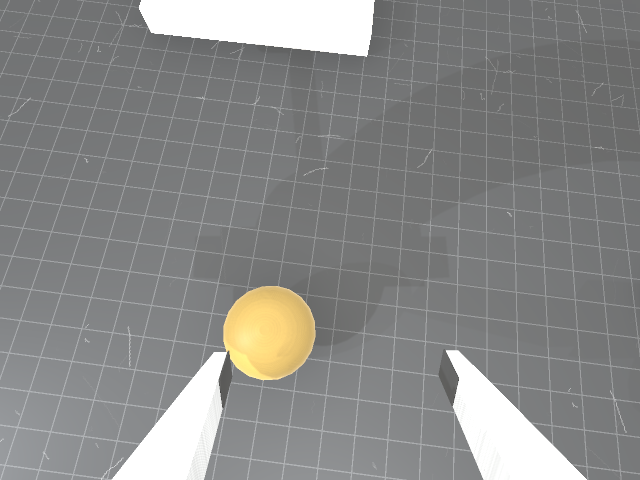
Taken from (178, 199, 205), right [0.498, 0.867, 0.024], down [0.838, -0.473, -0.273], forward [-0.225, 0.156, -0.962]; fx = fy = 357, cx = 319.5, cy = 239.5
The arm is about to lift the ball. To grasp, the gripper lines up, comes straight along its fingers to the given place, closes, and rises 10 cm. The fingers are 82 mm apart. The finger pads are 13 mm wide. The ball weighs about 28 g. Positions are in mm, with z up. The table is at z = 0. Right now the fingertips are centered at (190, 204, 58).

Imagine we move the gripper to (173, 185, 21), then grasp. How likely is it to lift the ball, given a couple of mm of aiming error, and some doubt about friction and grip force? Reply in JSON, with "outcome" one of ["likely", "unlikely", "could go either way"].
{"outcome": "likely"}
